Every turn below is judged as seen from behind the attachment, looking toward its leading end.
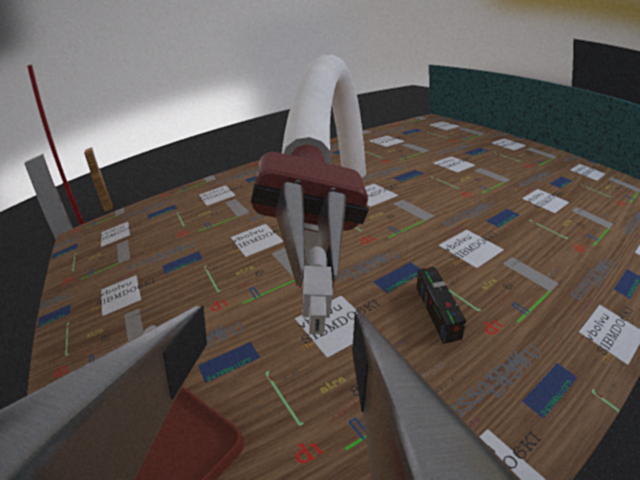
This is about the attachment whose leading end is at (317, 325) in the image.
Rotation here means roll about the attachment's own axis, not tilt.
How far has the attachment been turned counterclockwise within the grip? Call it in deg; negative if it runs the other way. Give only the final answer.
-12
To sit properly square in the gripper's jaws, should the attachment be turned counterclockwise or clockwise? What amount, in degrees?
Counterclockwise, 12 degrees
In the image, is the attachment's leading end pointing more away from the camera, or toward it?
Toward
